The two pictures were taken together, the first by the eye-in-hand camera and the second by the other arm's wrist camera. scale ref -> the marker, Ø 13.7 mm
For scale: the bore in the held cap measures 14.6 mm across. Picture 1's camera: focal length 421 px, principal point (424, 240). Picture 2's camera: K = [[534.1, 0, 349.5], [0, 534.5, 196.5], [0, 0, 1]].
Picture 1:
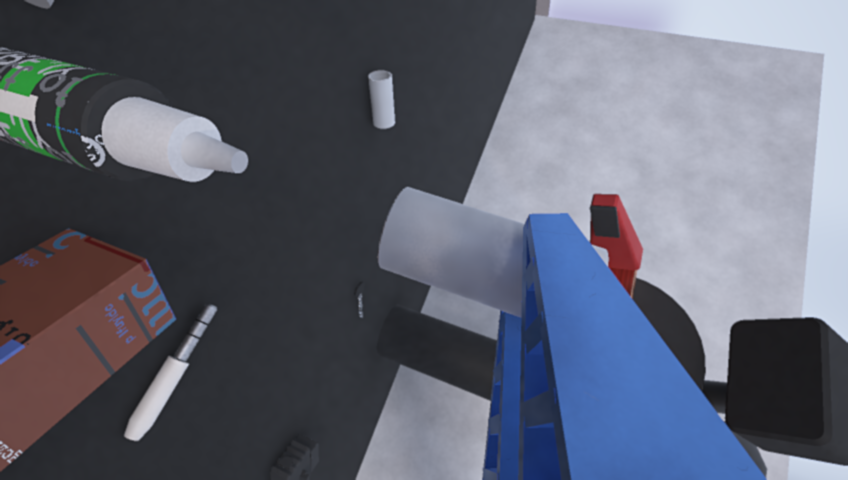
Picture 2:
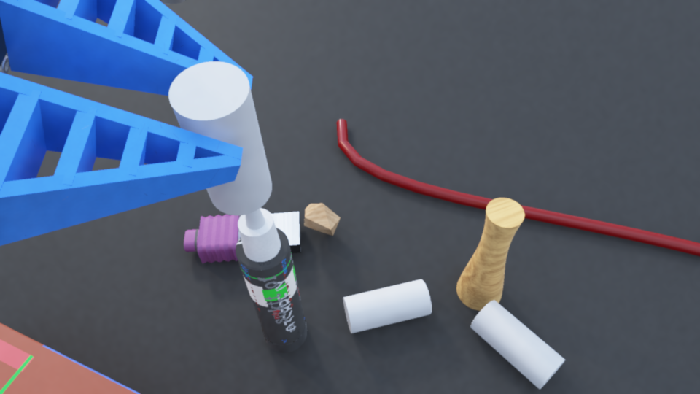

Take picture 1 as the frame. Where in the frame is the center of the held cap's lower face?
(394, 227)

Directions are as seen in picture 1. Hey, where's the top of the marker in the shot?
(239, 162)

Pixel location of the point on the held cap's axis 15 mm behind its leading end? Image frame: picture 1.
(465, 251)

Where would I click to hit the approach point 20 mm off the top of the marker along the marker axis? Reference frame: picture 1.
(333, 189)

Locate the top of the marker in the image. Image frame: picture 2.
(250, 204)

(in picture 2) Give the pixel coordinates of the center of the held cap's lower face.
(241, 189)

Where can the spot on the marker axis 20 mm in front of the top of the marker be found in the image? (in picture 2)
(239, 163)

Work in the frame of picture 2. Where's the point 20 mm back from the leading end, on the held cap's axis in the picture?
(226, 144)

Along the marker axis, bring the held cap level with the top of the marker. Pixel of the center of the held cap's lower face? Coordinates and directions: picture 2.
(256, 243)

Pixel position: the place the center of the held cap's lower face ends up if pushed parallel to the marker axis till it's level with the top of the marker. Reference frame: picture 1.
(284, 194)

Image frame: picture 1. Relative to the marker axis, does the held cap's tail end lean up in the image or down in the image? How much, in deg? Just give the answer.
down, 2°

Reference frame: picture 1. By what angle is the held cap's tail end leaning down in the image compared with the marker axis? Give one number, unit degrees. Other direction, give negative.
2

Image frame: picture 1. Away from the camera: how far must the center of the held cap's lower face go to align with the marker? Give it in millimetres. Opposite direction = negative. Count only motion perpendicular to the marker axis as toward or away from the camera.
-15.8

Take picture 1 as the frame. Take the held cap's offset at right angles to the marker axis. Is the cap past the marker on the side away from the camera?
Yes

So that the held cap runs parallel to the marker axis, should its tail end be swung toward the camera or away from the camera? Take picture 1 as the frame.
toward

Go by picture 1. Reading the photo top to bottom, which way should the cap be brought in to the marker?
Toward the top
